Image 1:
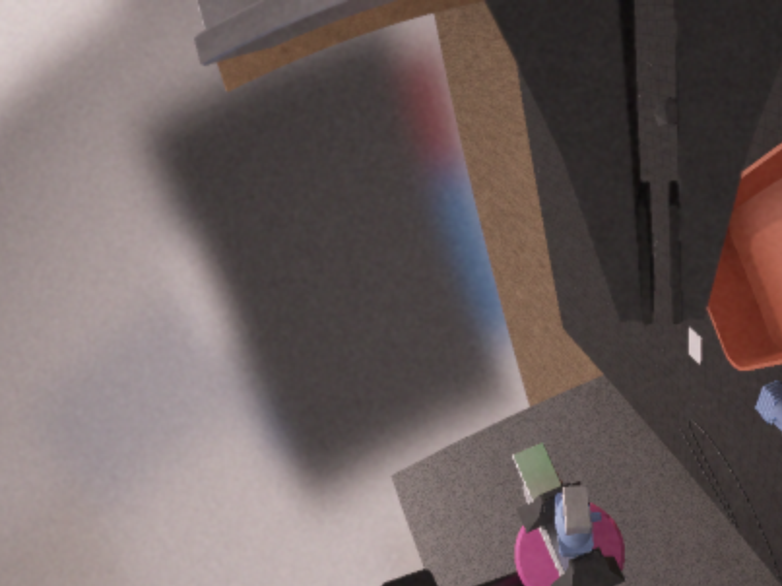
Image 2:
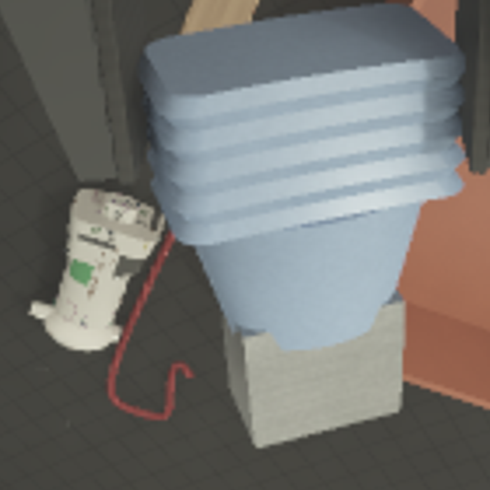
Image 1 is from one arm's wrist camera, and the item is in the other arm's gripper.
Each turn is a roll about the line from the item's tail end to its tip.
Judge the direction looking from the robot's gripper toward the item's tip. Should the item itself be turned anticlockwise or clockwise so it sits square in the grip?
Clockwise
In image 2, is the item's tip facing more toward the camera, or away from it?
Away
